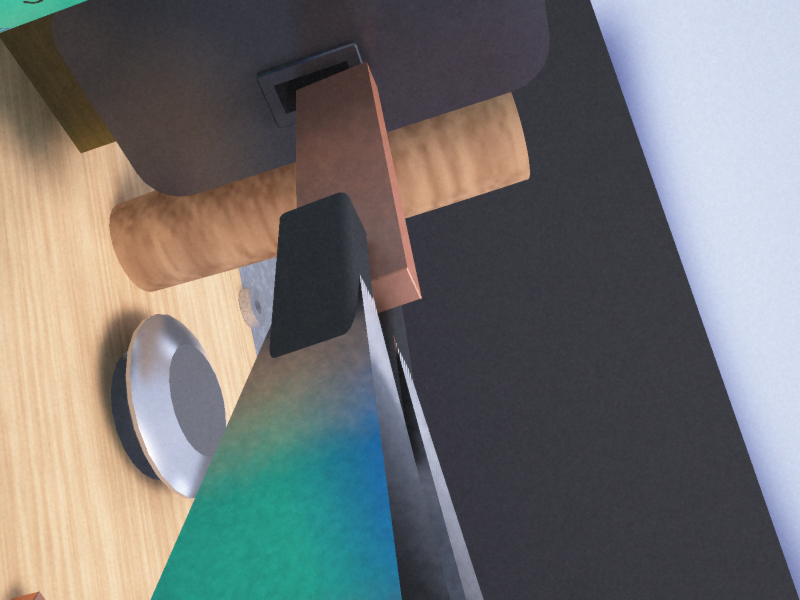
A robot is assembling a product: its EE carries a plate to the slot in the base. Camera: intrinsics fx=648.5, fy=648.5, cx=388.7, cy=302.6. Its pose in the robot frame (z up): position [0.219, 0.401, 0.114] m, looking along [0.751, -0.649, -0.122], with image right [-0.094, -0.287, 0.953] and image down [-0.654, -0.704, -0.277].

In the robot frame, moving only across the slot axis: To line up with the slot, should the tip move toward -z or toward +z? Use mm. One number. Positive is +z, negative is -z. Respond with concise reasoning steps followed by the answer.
Move to the right ≈ -5.0 mm, along [0.00, -0.30, 0.95]
Move away from the viewer ≈ 1.5 mm, along [0.00, -0.95, -0.30]
z: -5.0 × 0.95 + 1.5 × -0.3 = -5.2 mm
=> -5.2
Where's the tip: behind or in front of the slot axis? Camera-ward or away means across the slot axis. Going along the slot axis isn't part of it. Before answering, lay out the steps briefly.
Tip at (336, 88), slot at (315, 88)
Gap along the axis ≈ 4.3 mm
Pushed straight in, it lands at (336, 81)
Its miss has a component of 6.0 px toward the viewer
Scale that way ≈ 4.08 px/mm
Offset = 6.0 / 4.08 = 1.5 mm
=> In front
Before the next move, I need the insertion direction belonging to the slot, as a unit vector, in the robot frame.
[1.00, 0.00, 0.00]
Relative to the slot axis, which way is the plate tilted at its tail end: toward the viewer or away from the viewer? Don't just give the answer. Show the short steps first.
Tip at (336, 88)
30 mm back along its center line: (343, 154)
If it were straight, that would be at (341, 149)
The difference has a component of 4.7 px away from the viewer
At about 4.54 px/mm, that's 4.7 / 4.54 = 1.0 mm
Its tail end leans asin(1.0 / 30) = 2° that way, so its tip points toward the viewer
=> Away
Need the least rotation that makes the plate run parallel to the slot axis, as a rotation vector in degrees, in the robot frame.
[0, 0, -2]
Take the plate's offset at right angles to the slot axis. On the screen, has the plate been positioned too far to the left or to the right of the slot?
It has been positioned too far to the right.
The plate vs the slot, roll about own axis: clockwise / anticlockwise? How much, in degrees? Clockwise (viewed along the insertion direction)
4° anticlockwise
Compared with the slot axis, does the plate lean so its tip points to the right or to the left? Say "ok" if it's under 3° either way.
ok
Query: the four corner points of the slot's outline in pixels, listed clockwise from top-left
(273, 85), (346, 60), (357, 90), (285, 113)
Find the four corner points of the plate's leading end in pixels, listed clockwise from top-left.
(295, 90), (366, 61), (377, 87), (308, 115)
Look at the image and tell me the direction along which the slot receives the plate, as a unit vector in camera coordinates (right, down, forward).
[-0.09, -0.65, 0.75]
